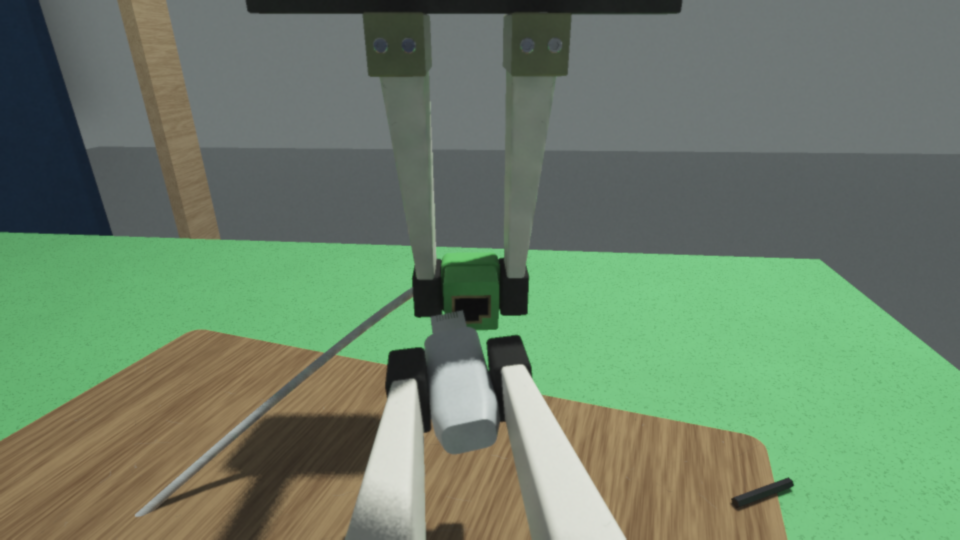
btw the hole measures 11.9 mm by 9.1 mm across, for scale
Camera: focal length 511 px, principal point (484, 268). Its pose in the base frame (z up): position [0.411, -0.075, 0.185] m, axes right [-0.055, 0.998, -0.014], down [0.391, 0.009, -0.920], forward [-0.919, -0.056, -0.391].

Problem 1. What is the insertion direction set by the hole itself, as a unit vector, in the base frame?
[-0.99, -0.09, -0.04]

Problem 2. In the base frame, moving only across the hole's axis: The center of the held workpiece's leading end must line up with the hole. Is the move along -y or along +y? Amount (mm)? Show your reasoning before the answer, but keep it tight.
Move right ≈ 8.3 mm, along [-0.09, 0.99, -0.05]
Move to the far side ≈ -5.1 mm, along [0.05, -0.04, -1.00]
y: 8.3 × 0.99 + -5.1 × -0.04 = 8.4 mm
Final answer: 8.4 mm +y

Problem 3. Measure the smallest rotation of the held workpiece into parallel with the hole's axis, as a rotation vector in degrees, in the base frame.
[1, -6, -7]

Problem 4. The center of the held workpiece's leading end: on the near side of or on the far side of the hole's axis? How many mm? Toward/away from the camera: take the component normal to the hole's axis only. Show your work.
Tip at (447, 321), hole at (471, 306)
Gap along the axis ≈ 1.1 mm
Pushed straight in, it lands at (447, 319)
Its miss has a component of 13.1 px to the far side
Scale that way ≈ 2.55 px/mm
Offset = 13.1 / 2.55 = 5.1 mm
Final answer: 5.1 mm to the far side

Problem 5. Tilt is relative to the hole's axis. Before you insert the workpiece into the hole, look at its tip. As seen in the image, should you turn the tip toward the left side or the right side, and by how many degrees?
The right side, 7 degrees

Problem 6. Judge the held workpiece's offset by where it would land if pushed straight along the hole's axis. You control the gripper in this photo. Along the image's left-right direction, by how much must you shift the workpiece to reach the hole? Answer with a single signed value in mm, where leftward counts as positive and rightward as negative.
-8.3 mm

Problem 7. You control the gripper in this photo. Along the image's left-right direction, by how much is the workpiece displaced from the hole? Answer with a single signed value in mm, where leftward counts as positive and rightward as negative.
+8.3 mm

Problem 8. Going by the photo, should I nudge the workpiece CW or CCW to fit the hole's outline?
Nudge it 8° CW.

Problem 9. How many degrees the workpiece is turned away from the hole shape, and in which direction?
8° counterclockwise

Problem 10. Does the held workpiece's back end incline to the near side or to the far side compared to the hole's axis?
Far side

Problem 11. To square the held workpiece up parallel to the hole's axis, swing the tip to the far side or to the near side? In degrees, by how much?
6° to the far side

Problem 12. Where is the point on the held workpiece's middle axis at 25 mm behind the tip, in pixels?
(455, 363)

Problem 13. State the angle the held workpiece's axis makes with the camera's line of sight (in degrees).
33

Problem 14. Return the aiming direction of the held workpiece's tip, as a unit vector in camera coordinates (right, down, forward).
[-0.16, -0.44, 0.88]

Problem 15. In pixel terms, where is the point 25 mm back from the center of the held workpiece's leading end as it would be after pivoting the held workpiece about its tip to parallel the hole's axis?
(445, 357)

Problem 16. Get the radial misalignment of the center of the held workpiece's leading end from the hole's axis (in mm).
9.8
